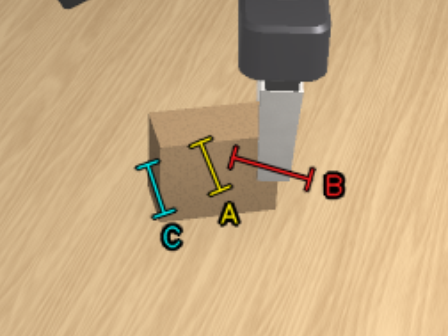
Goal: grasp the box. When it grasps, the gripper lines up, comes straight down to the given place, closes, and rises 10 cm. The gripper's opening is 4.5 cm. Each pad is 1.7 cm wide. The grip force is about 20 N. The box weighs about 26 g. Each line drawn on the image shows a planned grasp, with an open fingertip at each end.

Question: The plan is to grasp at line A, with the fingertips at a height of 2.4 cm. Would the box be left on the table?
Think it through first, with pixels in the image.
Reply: Open fingertips: (200, 142) and (220, 190)
Way in: clear.
The fingers overlap it by 2.5 cm from their tips.
Width at the pads: 3.3 cm
Once gripped, the pads press on it head-on.
Weight: about 26 g
Center of mass: (212, 161), 0.2 cm horizontally from the middle of where it's gripped
The pads can hold that.
Answer: No
